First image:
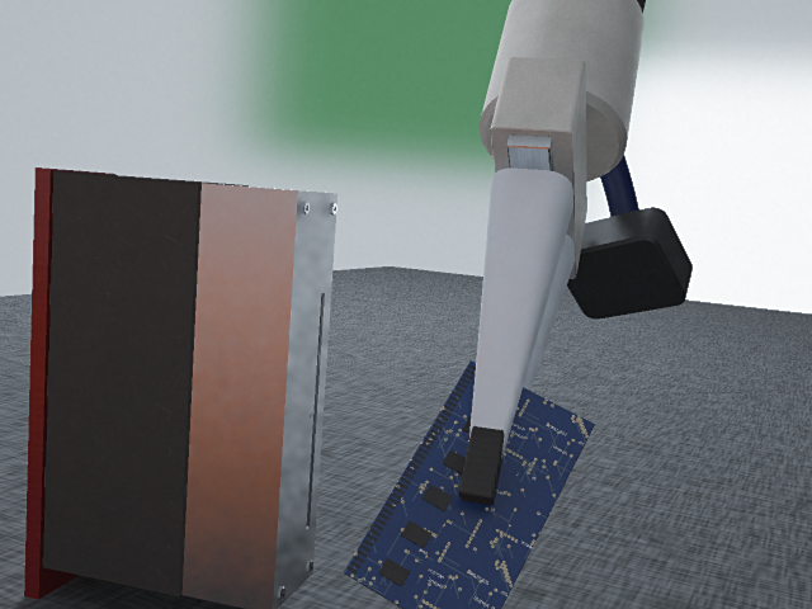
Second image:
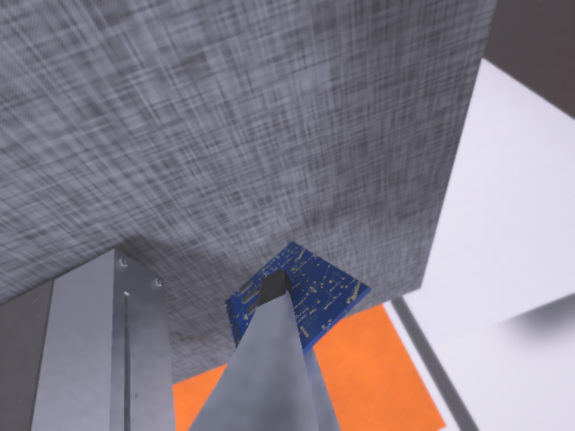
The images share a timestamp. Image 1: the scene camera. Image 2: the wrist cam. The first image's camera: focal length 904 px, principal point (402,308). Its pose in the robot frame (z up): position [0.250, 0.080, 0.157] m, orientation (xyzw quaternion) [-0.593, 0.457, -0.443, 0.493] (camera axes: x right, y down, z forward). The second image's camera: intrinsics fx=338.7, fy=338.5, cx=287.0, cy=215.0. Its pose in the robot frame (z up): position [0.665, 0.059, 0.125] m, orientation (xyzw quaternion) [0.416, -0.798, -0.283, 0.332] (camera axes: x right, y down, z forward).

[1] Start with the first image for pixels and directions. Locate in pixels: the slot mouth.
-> (315,412)
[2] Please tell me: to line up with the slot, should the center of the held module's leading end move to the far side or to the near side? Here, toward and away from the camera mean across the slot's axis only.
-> far side
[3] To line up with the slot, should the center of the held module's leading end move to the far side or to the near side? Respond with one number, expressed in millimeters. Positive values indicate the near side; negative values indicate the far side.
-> -11
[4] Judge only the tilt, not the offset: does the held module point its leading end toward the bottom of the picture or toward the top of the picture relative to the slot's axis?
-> up
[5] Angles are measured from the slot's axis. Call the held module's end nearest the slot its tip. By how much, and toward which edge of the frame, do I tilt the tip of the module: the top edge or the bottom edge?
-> 19.7° toward the bottom edge
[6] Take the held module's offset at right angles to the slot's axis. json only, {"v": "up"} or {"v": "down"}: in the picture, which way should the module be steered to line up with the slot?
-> {"v": "up"}
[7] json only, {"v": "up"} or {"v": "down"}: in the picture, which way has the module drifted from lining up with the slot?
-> {"v": "down"}
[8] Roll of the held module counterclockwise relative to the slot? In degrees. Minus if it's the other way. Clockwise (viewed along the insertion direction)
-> -37.9
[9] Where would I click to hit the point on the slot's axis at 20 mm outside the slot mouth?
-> (367,420)
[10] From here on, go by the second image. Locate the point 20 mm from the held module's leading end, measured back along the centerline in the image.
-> (270,304)
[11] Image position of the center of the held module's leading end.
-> (233,337)
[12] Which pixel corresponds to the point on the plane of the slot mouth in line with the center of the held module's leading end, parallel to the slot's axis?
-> (150,377)
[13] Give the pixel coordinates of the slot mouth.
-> (127,394)
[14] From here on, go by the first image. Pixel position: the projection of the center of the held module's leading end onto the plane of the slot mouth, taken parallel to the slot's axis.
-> (299,443)
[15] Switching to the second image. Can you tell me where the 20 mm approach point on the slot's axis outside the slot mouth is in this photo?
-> (172,372)
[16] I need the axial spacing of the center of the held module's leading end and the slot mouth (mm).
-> 41
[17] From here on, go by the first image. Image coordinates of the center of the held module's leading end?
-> (410,460)
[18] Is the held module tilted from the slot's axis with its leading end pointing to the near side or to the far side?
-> near side
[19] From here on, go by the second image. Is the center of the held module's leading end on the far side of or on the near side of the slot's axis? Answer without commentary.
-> far side
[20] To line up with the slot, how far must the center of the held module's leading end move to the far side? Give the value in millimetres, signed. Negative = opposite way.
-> -16
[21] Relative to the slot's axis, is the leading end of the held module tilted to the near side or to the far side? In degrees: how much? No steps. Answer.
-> 9.8° to the near side
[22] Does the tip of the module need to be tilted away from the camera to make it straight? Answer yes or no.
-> yes
